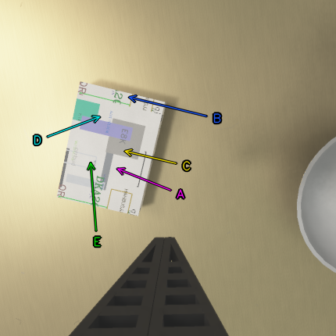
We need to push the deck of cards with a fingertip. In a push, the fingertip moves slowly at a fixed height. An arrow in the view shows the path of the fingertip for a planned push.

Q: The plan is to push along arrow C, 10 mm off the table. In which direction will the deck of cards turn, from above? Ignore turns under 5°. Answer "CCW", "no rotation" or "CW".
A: no rotation
